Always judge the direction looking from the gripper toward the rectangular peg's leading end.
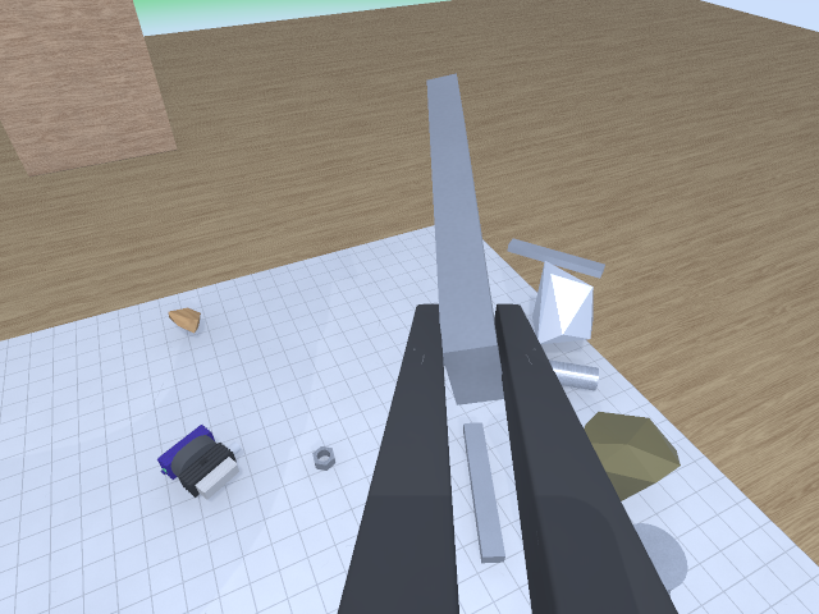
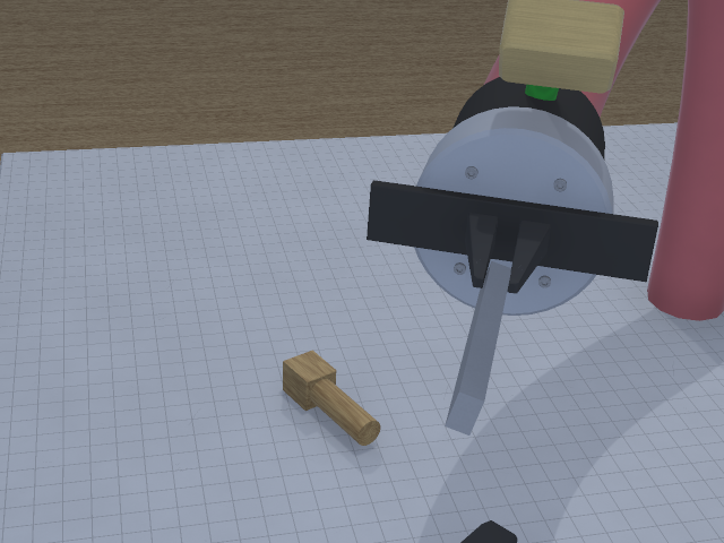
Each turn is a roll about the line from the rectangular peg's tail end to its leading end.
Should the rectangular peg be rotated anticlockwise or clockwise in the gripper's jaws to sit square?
clockwise
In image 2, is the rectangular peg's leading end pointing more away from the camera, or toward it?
toward
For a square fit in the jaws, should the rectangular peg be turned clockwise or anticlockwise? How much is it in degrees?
clockwise, 13 degrees
